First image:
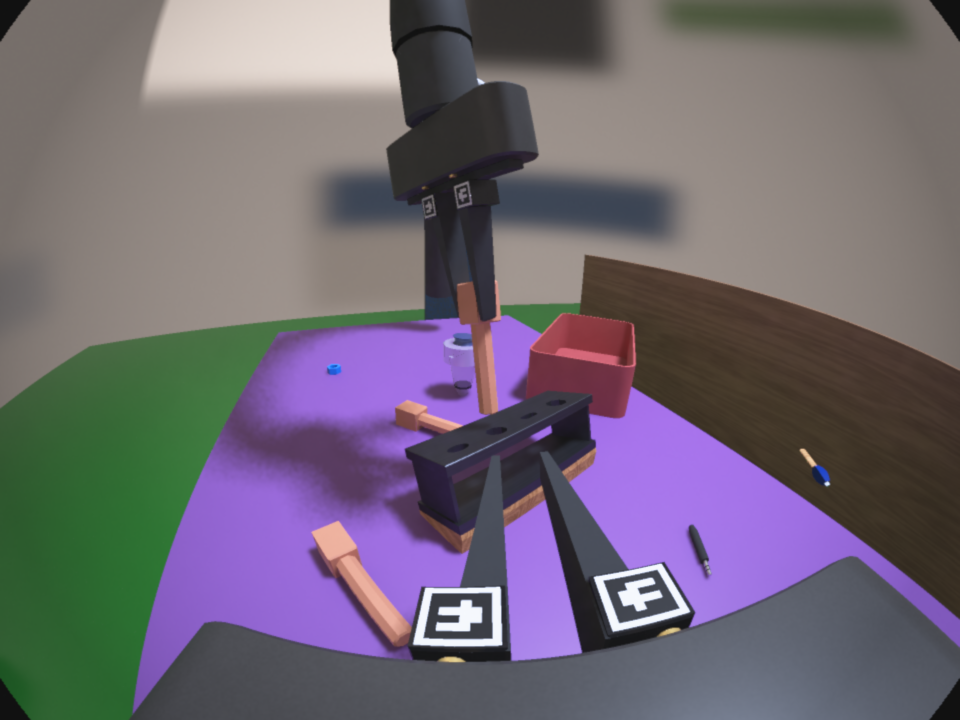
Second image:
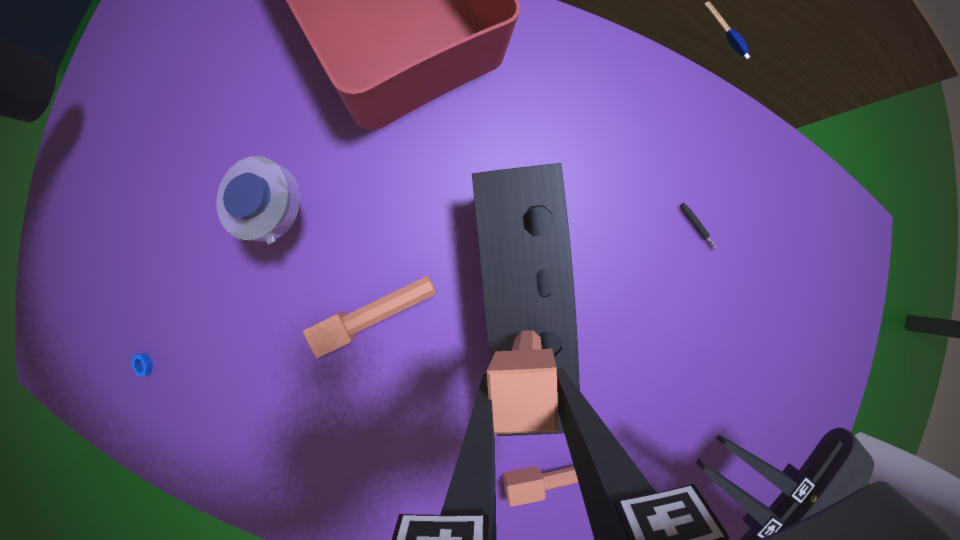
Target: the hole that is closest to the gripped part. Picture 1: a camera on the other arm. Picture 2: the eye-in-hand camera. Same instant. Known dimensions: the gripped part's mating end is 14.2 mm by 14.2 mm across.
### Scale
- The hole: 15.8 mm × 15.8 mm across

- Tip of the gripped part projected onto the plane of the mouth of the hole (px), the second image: (529, 338)
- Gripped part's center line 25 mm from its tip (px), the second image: (527, 352)
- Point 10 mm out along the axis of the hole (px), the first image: (494, 418)
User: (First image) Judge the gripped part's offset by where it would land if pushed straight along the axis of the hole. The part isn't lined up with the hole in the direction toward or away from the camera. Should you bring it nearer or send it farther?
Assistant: Nearer
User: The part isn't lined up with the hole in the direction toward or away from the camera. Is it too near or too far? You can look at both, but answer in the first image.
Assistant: Too far
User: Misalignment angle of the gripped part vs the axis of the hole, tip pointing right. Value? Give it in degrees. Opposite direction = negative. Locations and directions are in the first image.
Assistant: -3
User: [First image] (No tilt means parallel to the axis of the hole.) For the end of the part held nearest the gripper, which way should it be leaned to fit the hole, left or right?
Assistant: left
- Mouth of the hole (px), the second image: (548, 344)
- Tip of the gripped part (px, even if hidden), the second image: (528, 342)
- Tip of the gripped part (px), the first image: (488, 412)
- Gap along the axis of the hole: 11.7 mm
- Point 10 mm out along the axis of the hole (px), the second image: (548, 348)
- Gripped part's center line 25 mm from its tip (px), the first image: (485, 380)
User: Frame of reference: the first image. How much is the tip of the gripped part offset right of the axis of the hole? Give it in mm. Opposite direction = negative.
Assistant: -3.4
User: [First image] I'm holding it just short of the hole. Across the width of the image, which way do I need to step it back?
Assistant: To the right.
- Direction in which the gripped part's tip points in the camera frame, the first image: [0.10, 0.98, 0.15]
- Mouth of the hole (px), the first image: (496, 430)
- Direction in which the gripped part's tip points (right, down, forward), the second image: [0.14, -0.01, 0.99]
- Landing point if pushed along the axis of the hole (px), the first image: (491, 426)
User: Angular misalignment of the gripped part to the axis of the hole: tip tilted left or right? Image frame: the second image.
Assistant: Left
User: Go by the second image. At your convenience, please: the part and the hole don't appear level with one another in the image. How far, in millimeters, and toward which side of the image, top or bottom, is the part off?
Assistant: Toward the top, 3.7 mm
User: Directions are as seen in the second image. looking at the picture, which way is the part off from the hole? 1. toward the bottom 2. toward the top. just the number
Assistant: 2
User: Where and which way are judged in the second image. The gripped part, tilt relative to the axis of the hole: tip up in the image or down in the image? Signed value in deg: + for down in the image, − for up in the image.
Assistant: 3
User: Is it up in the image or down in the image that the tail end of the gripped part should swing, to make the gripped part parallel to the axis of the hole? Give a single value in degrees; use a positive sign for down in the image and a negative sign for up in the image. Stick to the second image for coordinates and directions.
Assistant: 3
